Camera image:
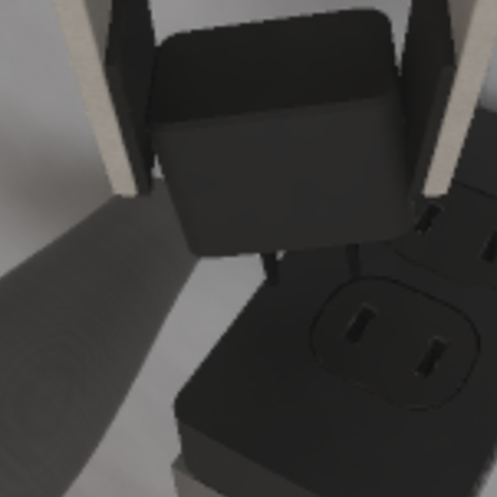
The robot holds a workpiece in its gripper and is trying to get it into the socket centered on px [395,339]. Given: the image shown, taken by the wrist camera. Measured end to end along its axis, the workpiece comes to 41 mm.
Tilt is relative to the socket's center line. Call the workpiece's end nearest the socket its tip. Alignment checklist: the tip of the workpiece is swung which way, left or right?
right

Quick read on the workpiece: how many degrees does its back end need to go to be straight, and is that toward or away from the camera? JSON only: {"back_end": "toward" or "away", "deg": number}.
{"back_end": "toward", "deg": 2}

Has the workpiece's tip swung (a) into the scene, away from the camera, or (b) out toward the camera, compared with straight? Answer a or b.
b

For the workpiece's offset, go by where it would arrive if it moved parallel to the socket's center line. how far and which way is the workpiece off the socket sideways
13.8 mm left

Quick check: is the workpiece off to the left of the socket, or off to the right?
It's off to the left.

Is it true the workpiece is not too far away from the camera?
No

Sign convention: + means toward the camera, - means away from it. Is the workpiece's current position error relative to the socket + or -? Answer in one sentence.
The error is -.

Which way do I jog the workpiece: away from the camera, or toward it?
toward

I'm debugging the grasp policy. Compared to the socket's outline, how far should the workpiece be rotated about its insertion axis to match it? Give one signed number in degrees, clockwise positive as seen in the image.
31°
